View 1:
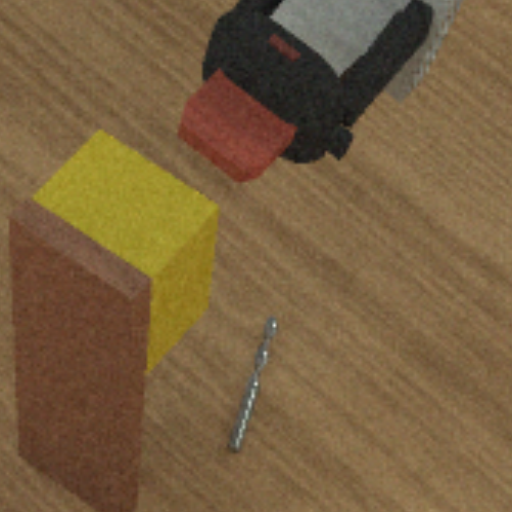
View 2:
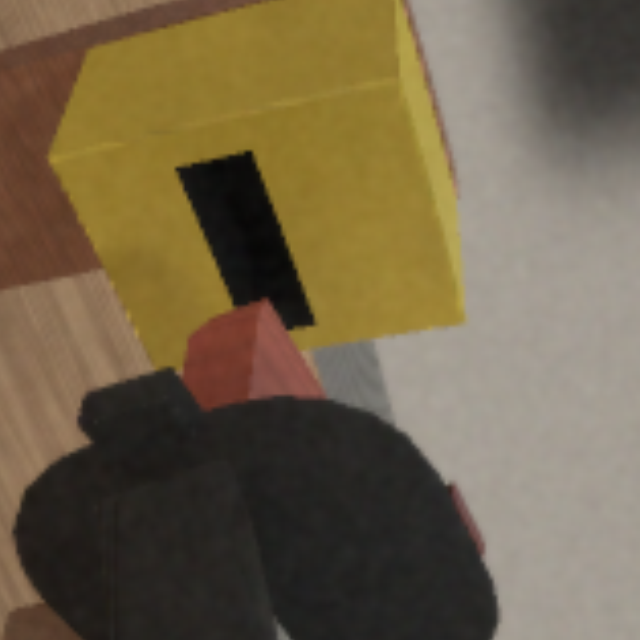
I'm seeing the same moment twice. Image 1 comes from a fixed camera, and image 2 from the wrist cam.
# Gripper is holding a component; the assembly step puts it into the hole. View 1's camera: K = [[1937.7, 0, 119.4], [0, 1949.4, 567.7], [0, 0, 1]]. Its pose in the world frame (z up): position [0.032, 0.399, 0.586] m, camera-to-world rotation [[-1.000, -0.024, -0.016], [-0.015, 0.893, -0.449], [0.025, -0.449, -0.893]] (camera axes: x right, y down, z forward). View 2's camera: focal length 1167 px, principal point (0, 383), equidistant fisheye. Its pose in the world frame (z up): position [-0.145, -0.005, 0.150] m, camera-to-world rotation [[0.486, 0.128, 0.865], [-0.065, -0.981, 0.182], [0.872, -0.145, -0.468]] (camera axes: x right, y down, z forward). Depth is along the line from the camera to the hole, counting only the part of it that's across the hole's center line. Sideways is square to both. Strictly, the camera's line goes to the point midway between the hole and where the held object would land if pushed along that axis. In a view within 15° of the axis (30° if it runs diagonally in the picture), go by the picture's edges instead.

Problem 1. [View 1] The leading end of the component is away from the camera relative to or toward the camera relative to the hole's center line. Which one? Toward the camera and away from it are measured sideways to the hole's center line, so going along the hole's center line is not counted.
Toward
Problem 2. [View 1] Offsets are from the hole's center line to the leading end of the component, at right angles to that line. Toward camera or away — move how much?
6 mm away from the camera.
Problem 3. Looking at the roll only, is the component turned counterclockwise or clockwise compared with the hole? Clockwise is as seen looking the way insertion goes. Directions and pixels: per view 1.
Counterclockwise
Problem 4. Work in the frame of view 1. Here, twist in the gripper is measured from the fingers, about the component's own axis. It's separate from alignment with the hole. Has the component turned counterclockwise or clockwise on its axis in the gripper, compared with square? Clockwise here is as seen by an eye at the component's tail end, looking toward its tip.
Counterclockwise
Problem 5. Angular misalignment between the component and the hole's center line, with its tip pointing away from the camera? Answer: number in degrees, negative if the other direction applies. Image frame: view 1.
0
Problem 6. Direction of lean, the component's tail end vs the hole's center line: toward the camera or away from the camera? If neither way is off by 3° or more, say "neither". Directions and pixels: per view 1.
neither
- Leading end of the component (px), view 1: (209, 153)
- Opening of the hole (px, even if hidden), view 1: (154, 224)
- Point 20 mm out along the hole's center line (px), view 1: (194, 183)
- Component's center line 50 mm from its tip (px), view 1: (304, 53)
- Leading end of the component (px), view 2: (283, 374)
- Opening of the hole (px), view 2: (249, 249)
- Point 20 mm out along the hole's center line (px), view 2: (236, 342)
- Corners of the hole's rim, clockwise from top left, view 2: (174, 167), (251, 150), (316, 325), (246, 337)
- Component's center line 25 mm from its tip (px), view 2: (267, 529)
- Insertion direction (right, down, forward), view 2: [0.24, -0.70, 0.67]
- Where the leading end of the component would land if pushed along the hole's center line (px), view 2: (295, 241)
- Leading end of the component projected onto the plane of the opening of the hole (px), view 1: (155, 209)
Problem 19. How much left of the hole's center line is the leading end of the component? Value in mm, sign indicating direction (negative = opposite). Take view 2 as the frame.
-7
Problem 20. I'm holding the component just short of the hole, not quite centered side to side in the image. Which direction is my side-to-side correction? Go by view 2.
Leftward.
